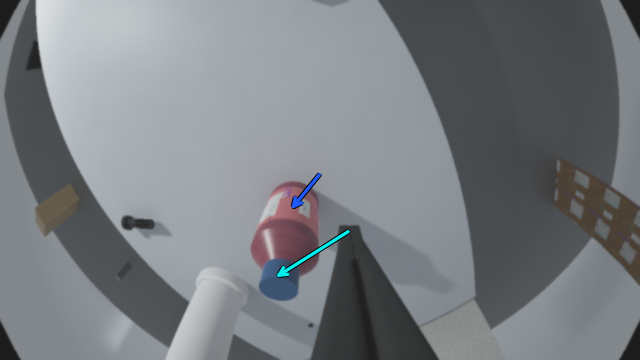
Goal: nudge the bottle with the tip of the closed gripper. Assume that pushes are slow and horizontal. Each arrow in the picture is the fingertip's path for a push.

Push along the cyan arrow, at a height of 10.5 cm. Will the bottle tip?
Yes.
